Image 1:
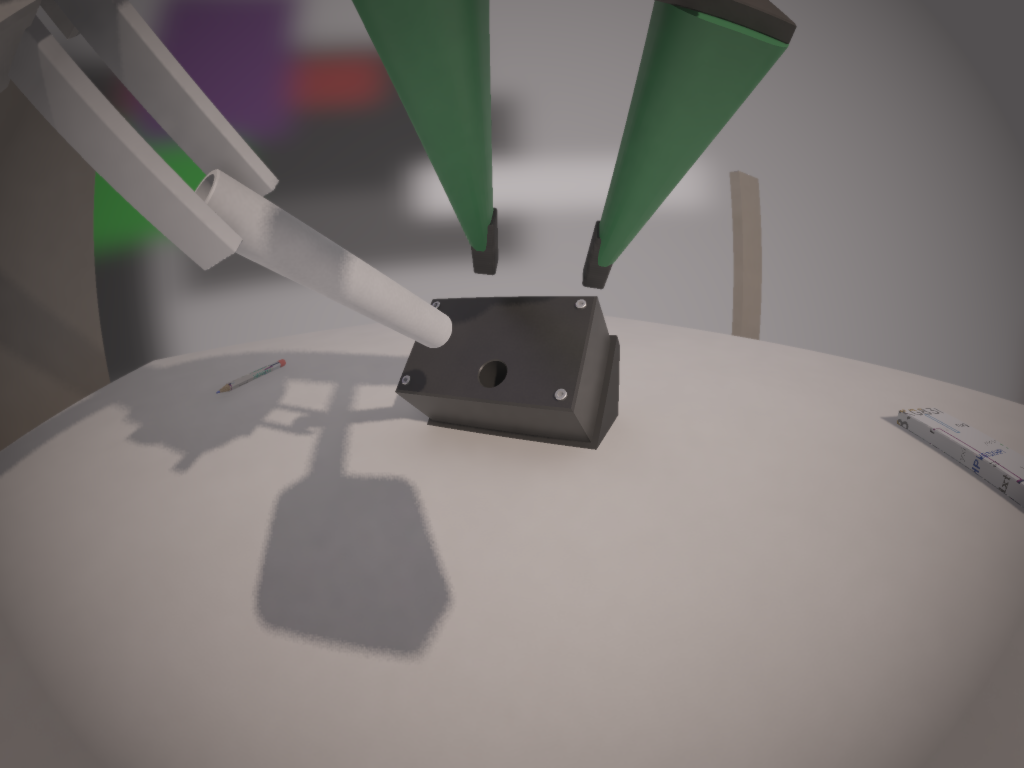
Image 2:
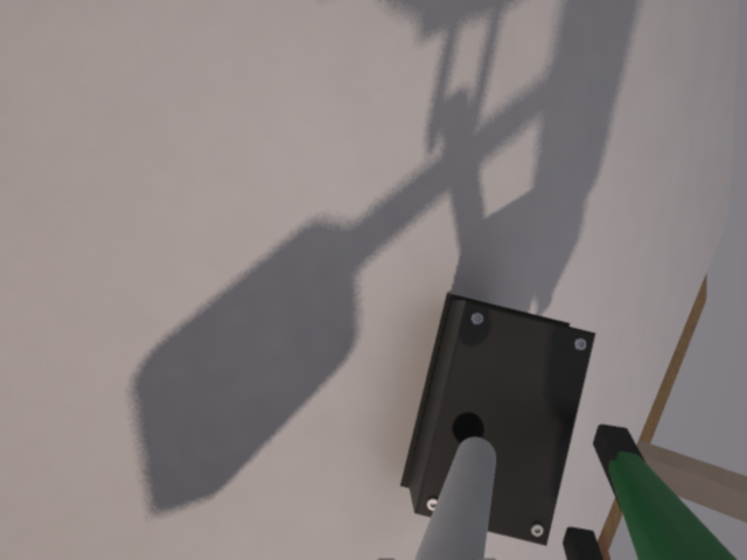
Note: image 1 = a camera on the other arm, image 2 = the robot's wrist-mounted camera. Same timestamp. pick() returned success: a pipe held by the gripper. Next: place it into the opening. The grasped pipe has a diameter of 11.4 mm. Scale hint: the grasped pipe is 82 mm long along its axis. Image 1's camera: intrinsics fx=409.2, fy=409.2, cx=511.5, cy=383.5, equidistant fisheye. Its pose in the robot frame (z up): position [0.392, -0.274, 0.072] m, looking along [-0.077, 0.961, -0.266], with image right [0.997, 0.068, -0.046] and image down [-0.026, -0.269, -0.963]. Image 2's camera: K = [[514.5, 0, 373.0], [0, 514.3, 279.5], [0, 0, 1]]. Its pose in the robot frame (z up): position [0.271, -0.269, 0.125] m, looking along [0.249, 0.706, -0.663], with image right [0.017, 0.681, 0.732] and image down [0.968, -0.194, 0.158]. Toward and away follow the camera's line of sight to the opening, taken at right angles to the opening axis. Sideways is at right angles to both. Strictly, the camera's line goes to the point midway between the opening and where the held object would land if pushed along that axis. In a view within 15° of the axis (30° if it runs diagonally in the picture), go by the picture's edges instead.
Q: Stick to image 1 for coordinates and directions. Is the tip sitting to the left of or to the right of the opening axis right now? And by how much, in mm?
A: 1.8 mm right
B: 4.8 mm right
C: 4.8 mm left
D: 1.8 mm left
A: C

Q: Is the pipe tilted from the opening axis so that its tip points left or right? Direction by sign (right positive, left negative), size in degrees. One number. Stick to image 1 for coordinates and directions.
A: 10

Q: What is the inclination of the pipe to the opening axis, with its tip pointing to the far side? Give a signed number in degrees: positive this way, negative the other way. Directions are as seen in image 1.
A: 12

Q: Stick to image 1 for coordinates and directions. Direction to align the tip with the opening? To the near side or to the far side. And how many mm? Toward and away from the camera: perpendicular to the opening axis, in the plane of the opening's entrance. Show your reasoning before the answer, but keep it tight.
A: Image 1: tip at [436, 330], opening at [492, 373]
Image 2: tip at [476, 456], opening at [468, 428]
Let g be the gap along the axis, d the offset away from image 1's camera, and s the offset to the right in image 1
s ≈ -4.8 mm
In image 1 it looks 21.5 mm out along the axis: 0.61 g + 0.79 d + 0.02 s = 21.5
In image 2 it looks -3.2 mm across the axis (right is positive): 1.0 d + 0.03 s = -3.2
Solving: g = 39.4 mm, d = -3.1 mm
Final answer: 3.1 mm to the far side
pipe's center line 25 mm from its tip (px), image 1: [387, 302]
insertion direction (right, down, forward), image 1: [0.36, 0.44, 0.82]
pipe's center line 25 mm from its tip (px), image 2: [468, 486]
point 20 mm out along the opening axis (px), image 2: [480, 444]
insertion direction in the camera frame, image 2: [-0.01, 0.03, 1.00]
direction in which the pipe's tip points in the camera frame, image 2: [0.27, 0.04, 0.96]
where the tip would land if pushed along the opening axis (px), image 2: [454, 423]
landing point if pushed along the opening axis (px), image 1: [487, 386]

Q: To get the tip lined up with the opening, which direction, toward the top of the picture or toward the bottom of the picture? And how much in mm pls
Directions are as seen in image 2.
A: 1.8 mm down

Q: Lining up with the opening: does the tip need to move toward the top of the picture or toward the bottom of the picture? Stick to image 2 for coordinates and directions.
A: down
